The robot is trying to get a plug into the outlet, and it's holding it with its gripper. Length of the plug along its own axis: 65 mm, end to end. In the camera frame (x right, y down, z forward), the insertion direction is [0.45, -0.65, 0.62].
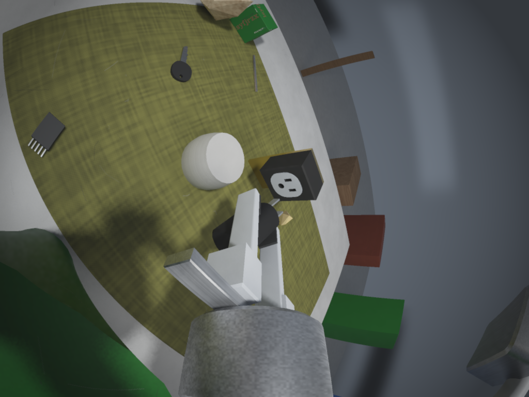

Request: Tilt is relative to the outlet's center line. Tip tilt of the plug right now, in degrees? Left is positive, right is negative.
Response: -11.9°

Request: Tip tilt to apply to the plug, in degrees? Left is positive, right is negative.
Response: +11.9°

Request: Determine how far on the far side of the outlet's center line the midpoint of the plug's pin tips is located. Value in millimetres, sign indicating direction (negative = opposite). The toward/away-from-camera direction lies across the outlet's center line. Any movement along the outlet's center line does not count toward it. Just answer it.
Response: -0.6

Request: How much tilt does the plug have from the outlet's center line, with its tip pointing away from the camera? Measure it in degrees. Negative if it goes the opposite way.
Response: 10.2
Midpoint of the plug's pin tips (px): (274, 205)
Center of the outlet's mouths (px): (285, 185)
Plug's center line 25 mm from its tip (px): (258, 218)
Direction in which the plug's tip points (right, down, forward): [0.55, -0.42, 0.72]
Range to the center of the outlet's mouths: 21.5 cm
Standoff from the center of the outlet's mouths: 30.7 mm
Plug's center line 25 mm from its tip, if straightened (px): (261, 225)
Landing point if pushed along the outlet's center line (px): (286, 185)
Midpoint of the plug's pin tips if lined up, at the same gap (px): (273, 205)
